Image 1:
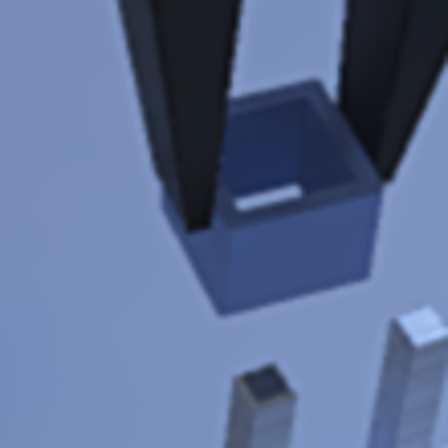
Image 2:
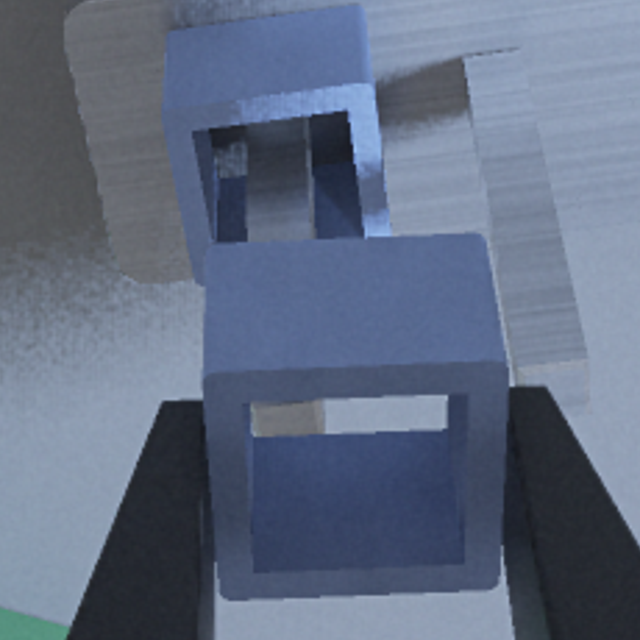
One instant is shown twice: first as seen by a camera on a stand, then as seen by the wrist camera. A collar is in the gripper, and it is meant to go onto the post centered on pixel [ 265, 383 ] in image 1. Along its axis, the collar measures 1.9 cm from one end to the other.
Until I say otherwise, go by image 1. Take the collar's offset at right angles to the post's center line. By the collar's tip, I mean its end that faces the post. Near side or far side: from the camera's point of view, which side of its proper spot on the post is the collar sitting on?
Far side
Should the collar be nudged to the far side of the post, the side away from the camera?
No
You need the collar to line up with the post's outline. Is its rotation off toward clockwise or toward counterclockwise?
It's off toward clockwise.
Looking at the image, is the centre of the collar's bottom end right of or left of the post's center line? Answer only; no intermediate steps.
left
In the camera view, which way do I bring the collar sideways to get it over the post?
To the right
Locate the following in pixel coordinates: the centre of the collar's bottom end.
[264, 241]
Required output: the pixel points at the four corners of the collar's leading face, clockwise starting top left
[157, 203], [307, 166], [372, 280], [218, 320]
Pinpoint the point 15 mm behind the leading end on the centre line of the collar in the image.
[272, 172]
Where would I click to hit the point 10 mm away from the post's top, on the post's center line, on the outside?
[271, 341]
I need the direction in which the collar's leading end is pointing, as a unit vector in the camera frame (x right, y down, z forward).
[-0.02, 0.68, 0.74]
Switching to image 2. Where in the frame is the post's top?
[287, 427]
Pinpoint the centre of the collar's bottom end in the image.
[347, 352]
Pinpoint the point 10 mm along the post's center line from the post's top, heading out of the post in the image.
[289, 492]
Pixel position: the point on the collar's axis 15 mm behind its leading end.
[355, 455]
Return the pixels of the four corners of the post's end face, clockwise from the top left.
[255, 408], [312, 401], [320, 446], [263, 453]
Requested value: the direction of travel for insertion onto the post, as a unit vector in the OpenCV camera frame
[-0.02, -0.68, 0.74]
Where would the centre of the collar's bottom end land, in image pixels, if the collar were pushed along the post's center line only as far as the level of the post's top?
[343, 282]
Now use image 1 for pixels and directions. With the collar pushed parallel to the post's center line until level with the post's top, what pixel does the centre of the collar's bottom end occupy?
[257, 289]
